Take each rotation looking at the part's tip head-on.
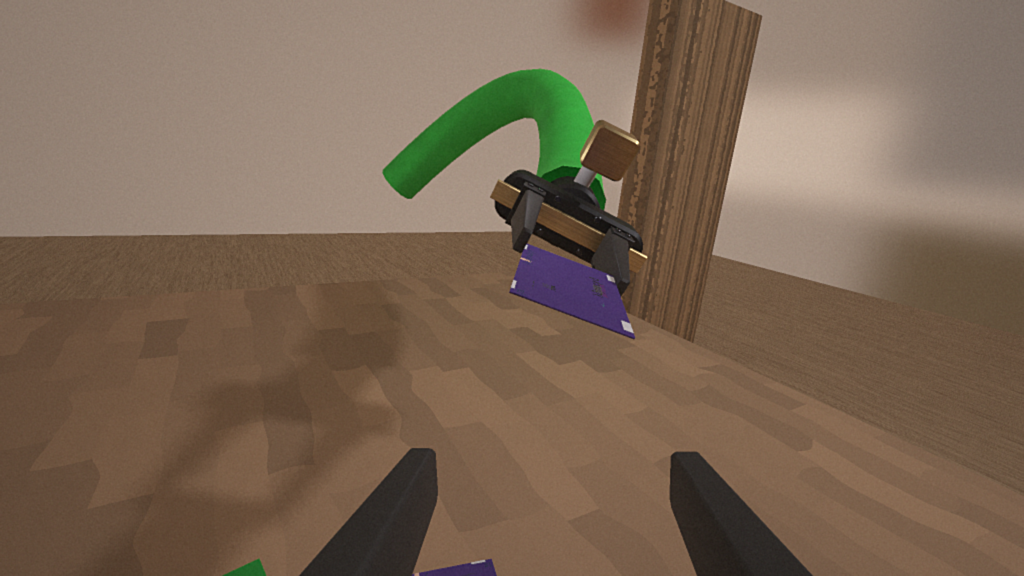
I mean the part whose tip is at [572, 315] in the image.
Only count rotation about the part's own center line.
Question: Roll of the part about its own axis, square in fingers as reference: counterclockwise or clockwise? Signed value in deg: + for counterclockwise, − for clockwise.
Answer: 7
